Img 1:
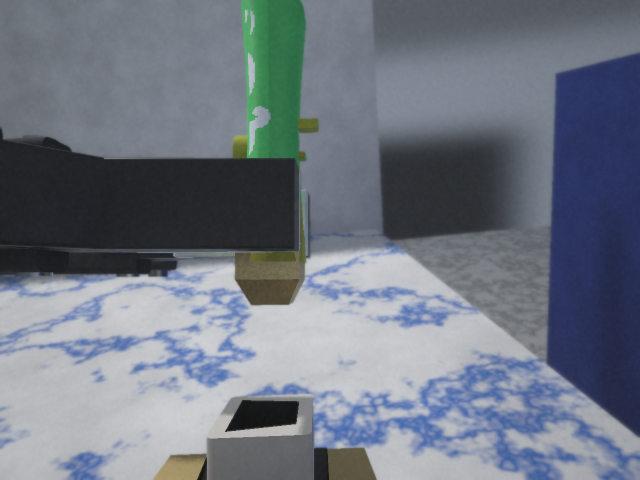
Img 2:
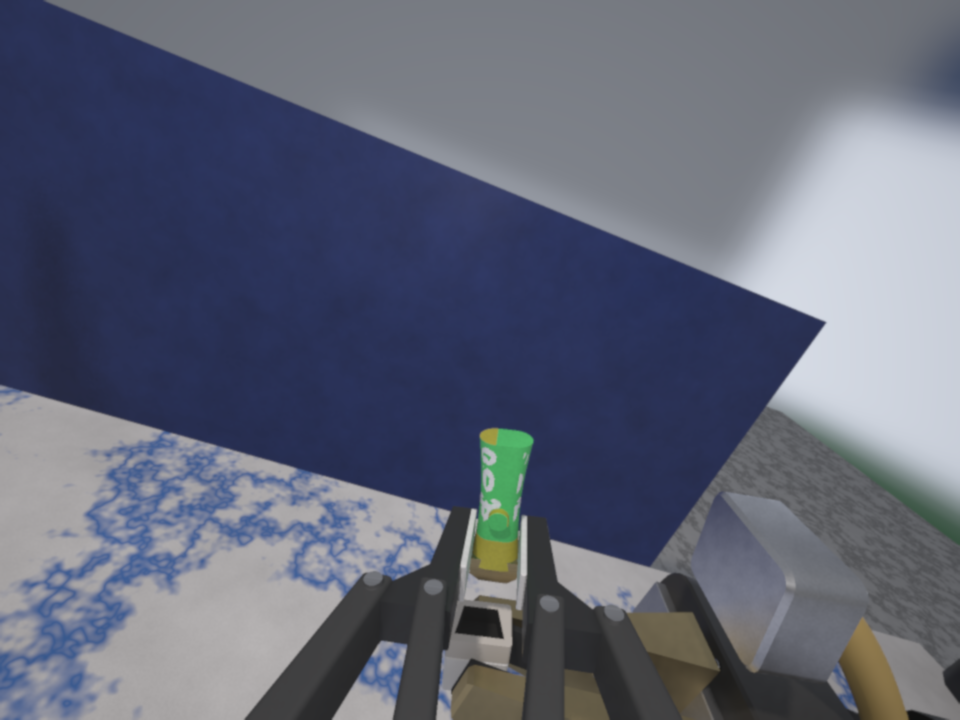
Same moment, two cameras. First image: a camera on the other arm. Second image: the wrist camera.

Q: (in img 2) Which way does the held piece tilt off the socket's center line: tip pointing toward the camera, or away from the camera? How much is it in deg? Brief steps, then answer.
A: Tip at [492, 574]
30 mm back along its center line: [500, 495]
If it were straight, that would be at [503, 498]
The difference has a component of 1.9 px away from the camera
At about 2.05 px/mm, that's 1.9 / 2.05 = 0.9 mm
Its tail end leans asin(0.9 / 30) = 2° that way, so its tip points toward the camera
=> Toward, 2 deg
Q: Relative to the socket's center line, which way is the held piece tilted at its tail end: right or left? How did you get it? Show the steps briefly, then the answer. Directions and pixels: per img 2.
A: Tip at [492, 574]
30 mm back along its center line: [500, 495]
If it were straight, that would be at [503, 498]
The difference has a component of 3.1 px left
At about 3.31 px/mm, that's 3.1 / 3.31 = 0.9 mm
Its tail end leans asin(0.9 / 30) = 2° that way, so its tip points right
=> Left
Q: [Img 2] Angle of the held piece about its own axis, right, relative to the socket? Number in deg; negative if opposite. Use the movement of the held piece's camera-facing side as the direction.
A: -3
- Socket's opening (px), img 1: [266, 413]
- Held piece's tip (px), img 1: [273, 303]
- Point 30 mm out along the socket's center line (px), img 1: [261, 235]
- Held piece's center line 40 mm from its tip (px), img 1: [274, 70]
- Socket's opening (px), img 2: [480, 621]
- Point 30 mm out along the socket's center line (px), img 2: [489, 550]
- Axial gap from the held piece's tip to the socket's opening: 18.4 mm
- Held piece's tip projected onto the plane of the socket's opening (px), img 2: [487, 616]
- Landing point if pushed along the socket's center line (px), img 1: [276, 417]
